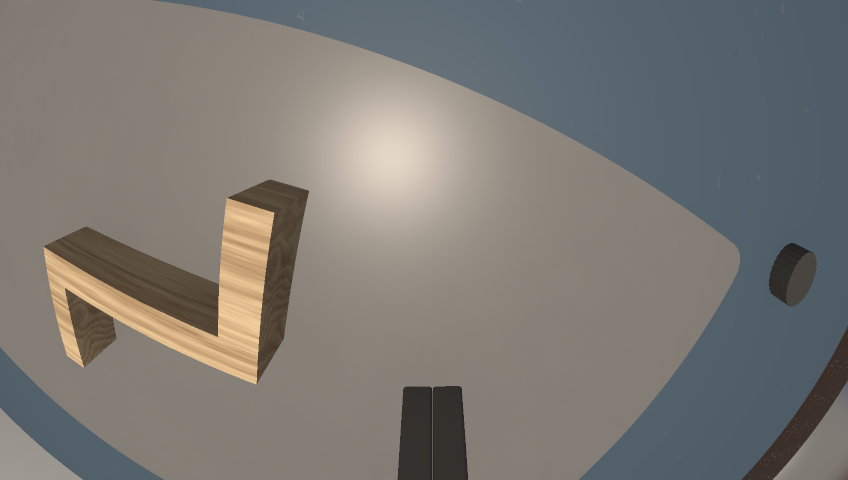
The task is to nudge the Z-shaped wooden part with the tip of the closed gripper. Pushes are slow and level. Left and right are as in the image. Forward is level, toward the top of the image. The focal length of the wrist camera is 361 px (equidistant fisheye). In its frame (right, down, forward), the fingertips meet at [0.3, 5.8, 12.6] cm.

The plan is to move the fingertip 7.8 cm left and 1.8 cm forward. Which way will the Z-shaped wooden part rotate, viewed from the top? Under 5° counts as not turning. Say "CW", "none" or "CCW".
none
